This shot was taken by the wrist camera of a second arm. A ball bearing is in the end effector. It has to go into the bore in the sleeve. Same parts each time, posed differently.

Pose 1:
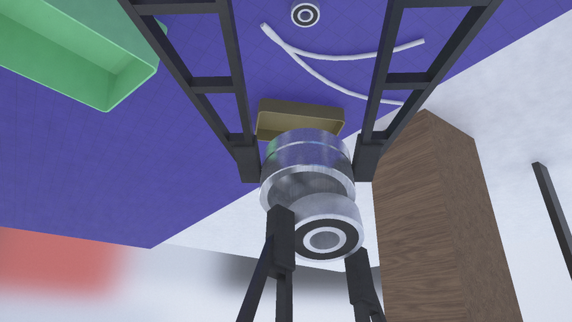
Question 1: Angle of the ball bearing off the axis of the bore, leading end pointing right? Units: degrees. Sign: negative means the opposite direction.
-3
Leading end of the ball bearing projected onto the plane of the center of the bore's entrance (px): (321, 215)
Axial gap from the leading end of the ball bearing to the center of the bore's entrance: 1.9 mm

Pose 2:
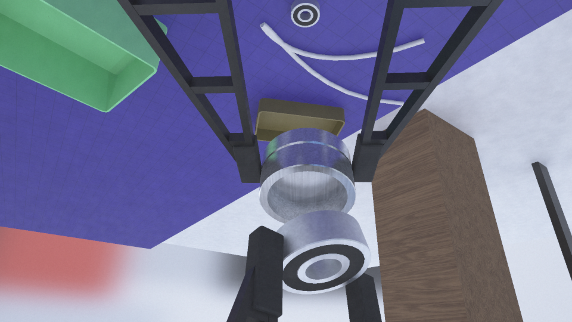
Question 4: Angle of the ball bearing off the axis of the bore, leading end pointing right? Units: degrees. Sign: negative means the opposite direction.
-11
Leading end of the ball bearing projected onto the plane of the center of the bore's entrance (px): (313, 190)
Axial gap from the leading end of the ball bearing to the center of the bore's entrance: 23.9 mm

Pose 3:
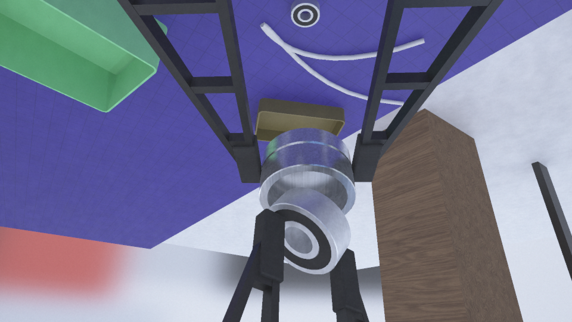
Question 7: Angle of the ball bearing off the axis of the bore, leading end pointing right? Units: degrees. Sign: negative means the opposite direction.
+31
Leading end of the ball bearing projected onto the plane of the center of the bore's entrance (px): (311, 203)
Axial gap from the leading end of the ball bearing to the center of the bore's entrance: 10.0 mm

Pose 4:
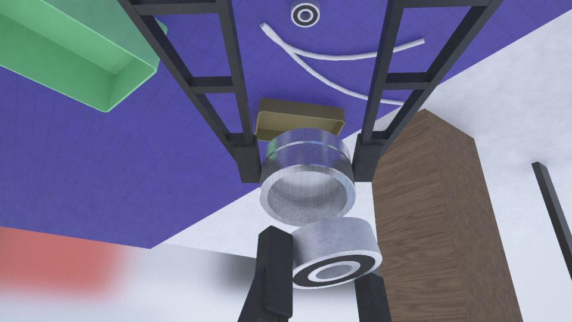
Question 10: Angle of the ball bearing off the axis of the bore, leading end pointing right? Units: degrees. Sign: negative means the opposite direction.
-11
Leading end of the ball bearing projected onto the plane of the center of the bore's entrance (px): (321, 188)
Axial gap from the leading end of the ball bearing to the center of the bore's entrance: 24.6 mm

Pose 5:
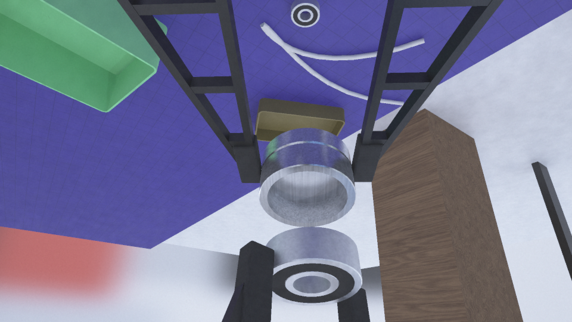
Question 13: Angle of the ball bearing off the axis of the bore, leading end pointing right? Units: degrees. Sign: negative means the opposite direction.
0
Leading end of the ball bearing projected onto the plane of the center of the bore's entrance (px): (308, 195)
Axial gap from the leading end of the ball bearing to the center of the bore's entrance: 27.6 mm

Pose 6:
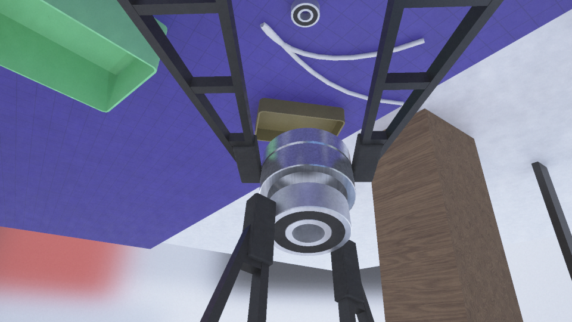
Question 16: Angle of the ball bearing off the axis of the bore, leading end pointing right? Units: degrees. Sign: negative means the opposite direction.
0
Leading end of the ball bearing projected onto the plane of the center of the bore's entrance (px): (307, 199)
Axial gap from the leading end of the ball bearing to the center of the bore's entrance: 5.5 mm

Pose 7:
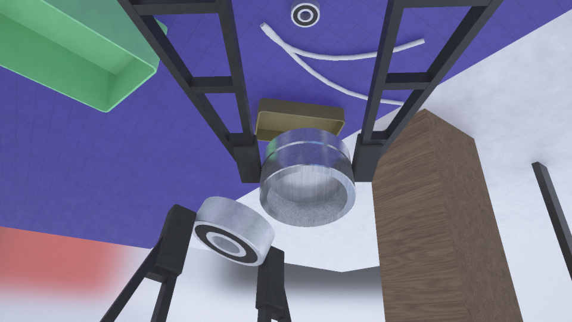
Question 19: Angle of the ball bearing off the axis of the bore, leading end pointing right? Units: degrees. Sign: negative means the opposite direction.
+20
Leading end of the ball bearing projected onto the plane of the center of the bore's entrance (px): (240, 208)
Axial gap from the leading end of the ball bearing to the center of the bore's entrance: 6.9 mm

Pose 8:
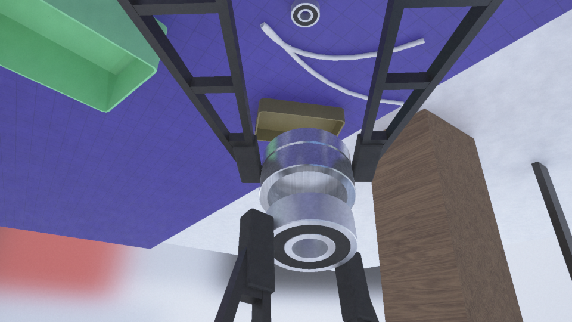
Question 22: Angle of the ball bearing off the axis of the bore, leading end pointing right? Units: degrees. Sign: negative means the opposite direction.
0
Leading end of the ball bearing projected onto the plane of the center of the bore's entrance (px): (307, 188)
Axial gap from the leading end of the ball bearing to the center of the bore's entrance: 16.3 mm
